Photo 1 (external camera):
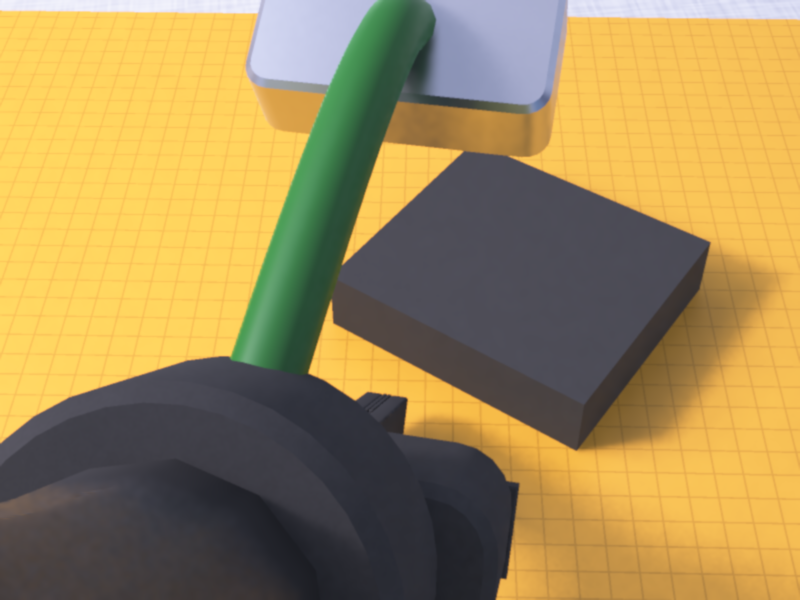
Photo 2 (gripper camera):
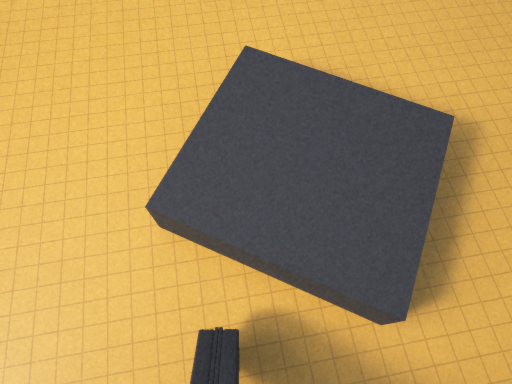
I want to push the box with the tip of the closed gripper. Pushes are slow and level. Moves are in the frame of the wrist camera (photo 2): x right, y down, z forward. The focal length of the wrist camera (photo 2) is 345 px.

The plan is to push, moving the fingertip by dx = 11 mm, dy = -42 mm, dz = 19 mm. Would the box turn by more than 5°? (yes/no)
yes

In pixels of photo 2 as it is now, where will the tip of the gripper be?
(252, 221)

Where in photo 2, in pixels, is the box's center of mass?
(306, 171)

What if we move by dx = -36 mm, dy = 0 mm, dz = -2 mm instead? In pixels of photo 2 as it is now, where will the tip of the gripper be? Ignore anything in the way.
(115, 347)

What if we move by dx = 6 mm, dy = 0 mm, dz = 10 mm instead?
(238, 332)
